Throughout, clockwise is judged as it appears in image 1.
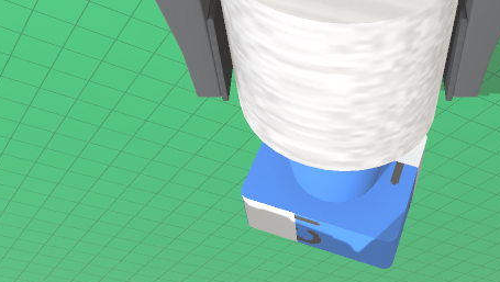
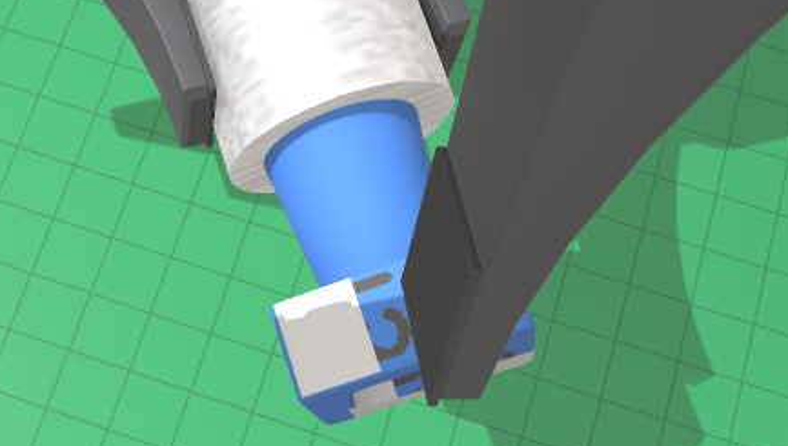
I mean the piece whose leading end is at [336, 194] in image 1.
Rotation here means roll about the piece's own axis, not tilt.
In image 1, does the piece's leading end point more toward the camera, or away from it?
Away
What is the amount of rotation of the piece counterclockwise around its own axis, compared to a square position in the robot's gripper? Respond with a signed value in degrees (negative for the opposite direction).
-18.4
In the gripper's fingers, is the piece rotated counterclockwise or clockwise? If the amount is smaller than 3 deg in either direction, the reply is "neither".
Clockwise
